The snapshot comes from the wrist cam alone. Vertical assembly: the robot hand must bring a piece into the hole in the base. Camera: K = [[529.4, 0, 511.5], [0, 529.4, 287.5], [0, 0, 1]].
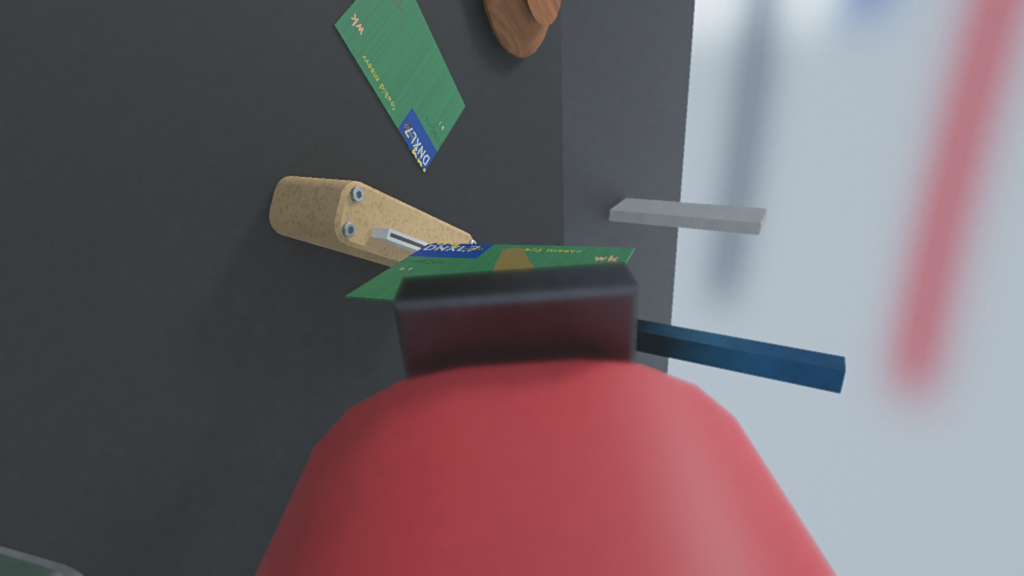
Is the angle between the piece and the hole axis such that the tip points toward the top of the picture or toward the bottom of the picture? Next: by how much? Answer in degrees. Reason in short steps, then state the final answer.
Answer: Tip at (391, 267)
30 mm back along its center line: (460, 270)
If it were straight, that would be at (457, 278)
The difference has a component of 8.4 px toward the top of the picture
At about 2.83 px/mm, that's 8.4 / 2.83 = 3.0 mm
Its tail end leans asin(3.0 / 30) = 6° that way, so its tip points toward the bottom of the picture
So: down, 6°

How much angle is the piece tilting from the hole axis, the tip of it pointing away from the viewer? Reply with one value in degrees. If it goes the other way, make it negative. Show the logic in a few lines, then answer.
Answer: If it were straight, the piece would be seen about 49° from end-on
It's seen about 53° from end-on
Its tail end leans 53 - 49 = 4° away from the viewer, so its tip points toward the viewer
So: -4

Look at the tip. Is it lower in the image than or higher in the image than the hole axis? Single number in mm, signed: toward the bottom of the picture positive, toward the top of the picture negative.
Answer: 9.6

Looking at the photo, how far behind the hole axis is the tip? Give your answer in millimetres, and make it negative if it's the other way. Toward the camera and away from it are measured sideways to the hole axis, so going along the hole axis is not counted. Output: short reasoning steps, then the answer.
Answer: Tip at (391, 267), hole at (431, 249)
Gap along the axis ≈ 6.5 mm
Pushed straight in, it lands at (378, 265)
Its miss has a component of 49.0 px toward the viewer
Scale that way ≈ 1.58 px/mm
Offset = 49.0 / 1.58 = 31.0 mm
So: -31.0

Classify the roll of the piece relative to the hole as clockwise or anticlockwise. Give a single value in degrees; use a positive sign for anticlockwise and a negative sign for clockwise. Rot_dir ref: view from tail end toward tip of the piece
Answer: 32

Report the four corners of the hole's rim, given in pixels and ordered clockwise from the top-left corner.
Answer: (391, 232), (463, 260), (462, 263), (390, 237)

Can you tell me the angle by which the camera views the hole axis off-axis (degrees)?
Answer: 53°

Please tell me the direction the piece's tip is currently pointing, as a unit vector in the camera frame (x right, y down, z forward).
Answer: [-0.91, -0.05, 0.42]
